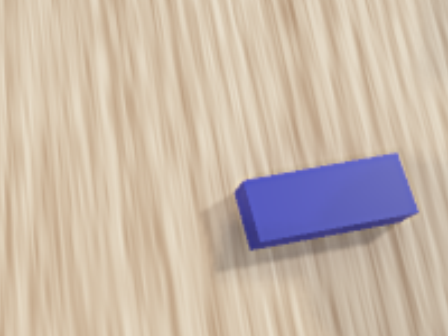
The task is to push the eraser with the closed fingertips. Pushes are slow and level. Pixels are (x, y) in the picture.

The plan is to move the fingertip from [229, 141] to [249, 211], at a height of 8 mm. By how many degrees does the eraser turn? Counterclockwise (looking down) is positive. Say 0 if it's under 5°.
25
